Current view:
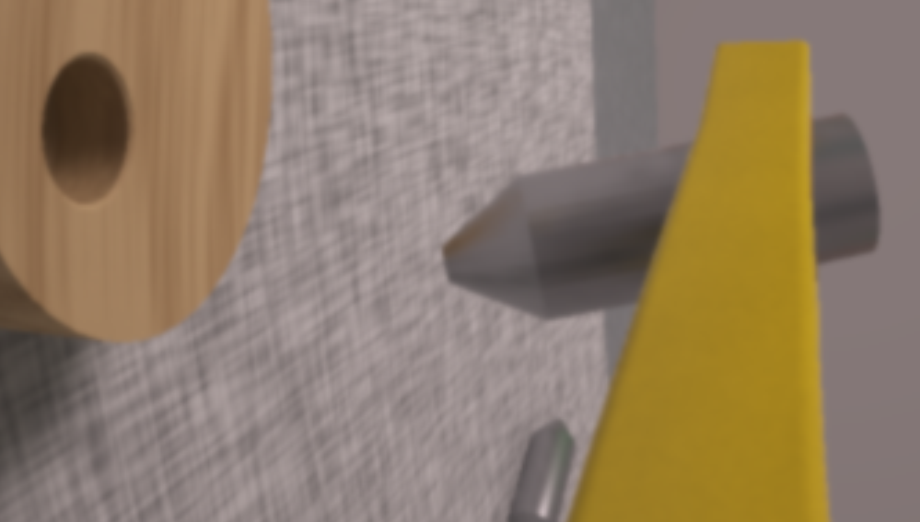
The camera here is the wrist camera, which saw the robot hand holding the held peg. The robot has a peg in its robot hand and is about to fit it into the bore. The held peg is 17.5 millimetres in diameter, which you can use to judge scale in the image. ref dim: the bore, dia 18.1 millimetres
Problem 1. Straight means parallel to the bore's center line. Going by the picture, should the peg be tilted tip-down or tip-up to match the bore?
tip-up
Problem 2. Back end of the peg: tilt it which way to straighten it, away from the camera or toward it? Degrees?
Toward the camera, 17°
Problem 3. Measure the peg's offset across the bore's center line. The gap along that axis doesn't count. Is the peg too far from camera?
Yes
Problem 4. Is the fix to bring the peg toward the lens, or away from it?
Toward the lens, 10 mm.
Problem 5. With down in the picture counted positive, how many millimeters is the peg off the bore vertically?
15 mm
